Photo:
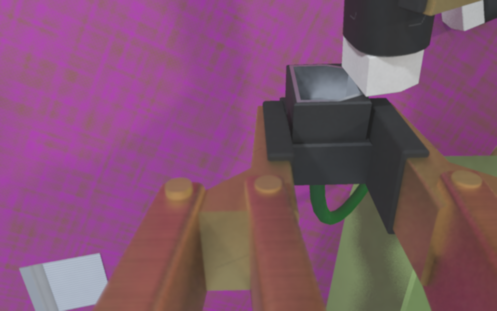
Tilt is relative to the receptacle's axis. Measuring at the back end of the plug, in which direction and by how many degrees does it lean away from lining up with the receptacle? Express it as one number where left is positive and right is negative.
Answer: +4°
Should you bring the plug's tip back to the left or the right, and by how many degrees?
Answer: The left, 4°
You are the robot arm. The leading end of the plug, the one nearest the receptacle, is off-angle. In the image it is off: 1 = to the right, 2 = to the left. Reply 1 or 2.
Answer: 1
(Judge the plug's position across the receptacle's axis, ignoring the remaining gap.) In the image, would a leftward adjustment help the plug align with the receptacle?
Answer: Yes
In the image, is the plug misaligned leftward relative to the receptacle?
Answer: No
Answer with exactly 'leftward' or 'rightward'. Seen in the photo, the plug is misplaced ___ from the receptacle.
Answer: rightward
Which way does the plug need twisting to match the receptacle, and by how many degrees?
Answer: Clockwise, 7°
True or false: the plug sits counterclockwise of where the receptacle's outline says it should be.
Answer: True.
